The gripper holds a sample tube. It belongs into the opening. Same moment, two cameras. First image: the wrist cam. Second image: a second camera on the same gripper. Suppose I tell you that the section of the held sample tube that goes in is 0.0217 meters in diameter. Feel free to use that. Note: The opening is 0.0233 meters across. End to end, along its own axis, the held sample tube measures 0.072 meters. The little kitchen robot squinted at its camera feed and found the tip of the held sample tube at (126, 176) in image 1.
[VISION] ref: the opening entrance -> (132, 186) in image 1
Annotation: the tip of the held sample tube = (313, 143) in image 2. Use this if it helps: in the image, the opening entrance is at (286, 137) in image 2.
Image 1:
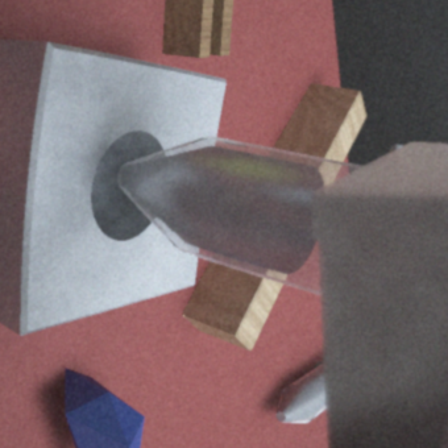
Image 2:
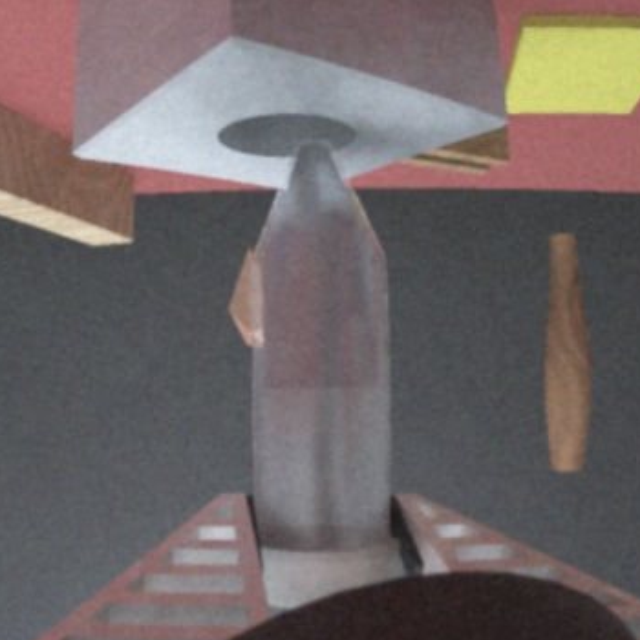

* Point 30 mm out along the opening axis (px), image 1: (251, 220)
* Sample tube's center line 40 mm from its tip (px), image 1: (300, 220)
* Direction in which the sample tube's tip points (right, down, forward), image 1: [-0.92, -0.22, 0.33]
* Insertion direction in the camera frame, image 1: [-0.92, -0.24, 0.32]
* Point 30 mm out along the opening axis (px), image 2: (290, 315)
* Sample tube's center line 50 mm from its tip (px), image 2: (321, 451)
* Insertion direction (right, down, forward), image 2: [0.01, -1.00, 0.06]
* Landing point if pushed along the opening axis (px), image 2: (312, 133)
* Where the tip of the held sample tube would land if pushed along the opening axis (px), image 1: (120, 174)

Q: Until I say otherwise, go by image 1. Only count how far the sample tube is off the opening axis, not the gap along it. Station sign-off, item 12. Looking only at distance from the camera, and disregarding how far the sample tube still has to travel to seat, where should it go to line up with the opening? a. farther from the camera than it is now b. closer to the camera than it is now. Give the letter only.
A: a

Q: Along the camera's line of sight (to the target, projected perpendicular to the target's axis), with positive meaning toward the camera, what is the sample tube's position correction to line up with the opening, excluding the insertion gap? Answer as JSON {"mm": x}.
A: {"mm": -4}

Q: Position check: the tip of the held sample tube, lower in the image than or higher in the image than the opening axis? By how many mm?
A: Higher, 2 mm

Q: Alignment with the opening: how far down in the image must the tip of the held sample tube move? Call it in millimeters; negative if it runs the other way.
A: 2

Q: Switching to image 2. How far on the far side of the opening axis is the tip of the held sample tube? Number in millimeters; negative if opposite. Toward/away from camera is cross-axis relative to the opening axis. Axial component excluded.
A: -2

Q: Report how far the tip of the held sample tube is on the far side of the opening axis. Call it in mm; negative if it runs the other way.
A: -2
